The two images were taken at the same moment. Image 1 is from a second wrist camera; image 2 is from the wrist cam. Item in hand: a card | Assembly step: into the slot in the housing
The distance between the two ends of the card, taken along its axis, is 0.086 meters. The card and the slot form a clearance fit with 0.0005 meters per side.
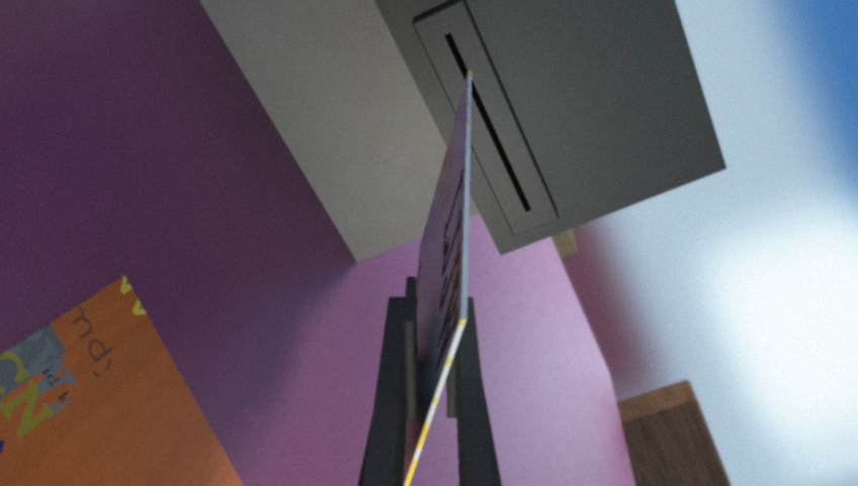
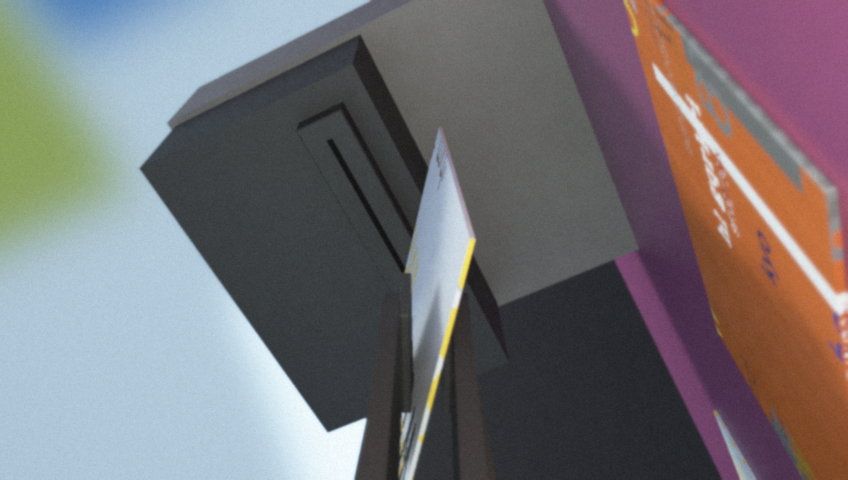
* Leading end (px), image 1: (443, 165)
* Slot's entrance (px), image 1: (490, 127)
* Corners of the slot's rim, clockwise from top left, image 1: (445, 37), (451, 34), (530, 208), (524, 210)
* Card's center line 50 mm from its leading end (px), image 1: (434, 292)
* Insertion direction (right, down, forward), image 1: [0.03, -0.49, 0.87]
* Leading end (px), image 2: (417, 223)
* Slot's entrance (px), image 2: (375, 220)
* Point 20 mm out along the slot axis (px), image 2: (372, 253)
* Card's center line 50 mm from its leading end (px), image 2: (424, 300)
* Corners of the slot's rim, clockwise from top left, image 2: (327, 142), (333, 139), (418, 290), (412, 292)
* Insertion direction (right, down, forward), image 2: [-0.03, -0.46, 0.89]
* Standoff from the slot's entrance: 13.1 mm
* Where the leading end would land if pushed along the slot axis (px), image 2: (417, 202)
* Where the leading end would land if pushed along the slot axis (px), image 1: (444, 146)
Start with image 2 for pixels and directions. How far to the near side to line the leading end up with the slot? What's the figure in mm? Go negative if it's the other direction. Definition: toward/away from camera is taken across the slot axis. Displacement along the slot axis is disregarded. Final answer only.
-6.0
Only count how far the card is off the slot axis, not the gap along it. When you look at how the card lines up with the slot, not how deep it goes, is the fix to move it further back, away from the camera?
Yes
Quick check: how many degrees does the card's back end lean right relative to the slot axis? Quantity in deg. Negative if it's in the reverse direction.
1
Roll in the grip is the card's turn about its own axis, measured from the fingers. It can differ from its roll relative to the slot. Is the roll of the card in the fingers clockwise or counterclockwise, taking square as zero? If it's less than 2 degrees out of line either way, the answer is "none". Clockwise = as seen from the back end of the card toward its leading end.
Clockwise
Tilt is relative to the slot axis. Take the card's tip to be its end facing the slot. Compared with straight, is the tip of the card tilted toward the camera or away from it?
The tip is tilted 8° away from the camera.
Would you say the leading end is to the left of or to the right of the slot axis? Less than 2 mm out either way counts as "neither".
Right
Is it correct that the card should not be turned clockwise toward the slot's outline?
Yes
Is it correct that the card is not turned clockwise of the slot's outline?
No
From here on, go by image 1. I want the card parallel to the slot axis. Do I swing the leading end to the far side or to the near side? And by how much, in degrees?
Far side, 7 degrees
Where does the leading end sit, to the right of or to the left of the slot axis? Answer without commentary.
Left
